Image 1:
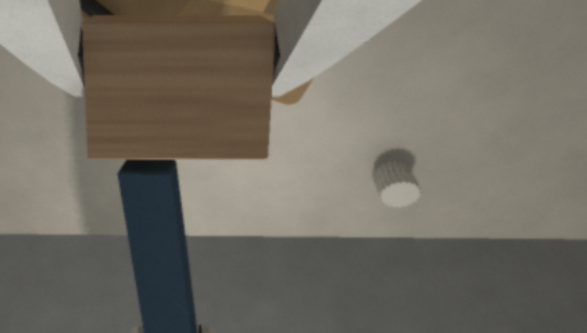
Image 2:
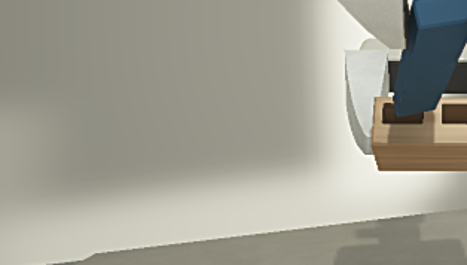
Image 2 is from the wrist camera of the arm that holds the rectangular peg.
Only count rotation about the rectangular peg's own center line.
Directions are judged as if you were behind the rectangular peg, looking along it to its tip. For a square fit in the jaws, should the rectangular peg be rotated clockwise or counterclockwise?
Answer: Clockwise
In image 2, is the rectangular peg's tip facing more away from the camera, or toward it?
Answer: Away
